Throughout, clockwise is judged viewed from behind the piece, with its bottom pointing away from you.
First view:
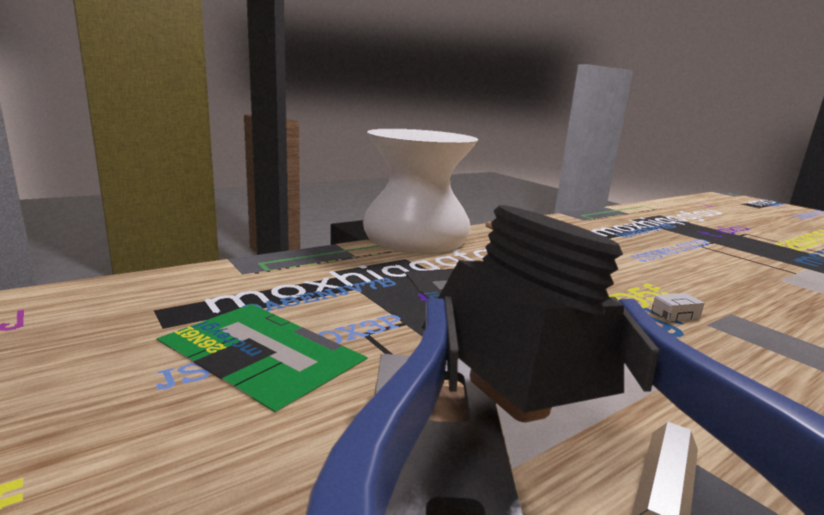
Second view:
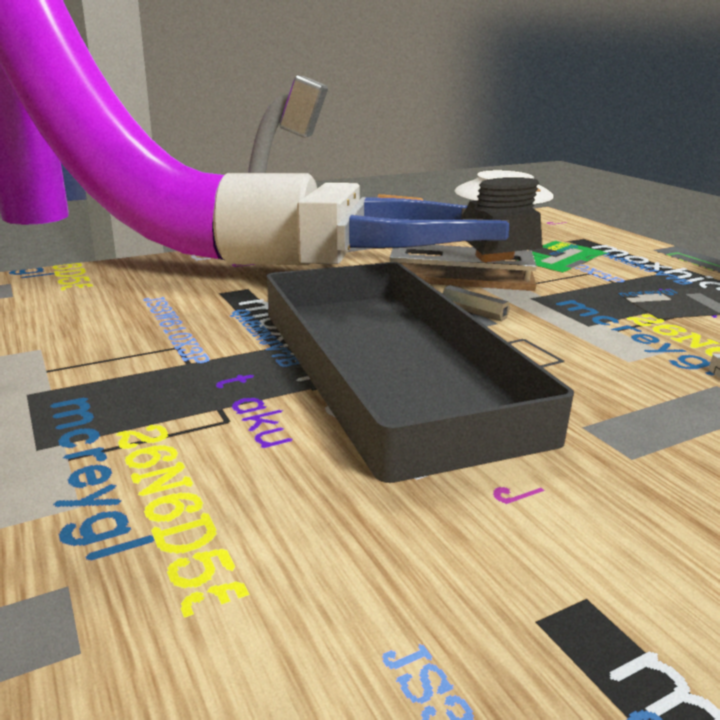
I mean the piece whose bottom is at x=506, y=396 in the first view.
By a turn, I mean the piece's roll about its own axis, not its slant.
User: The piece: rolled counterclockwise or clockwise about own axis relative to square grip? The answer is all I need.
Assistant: counterclockwise

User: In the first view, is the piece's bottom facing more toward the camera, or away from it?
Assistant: away

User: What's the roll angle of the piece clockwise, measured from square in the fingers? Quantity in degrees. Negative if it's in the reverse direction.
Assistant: -31
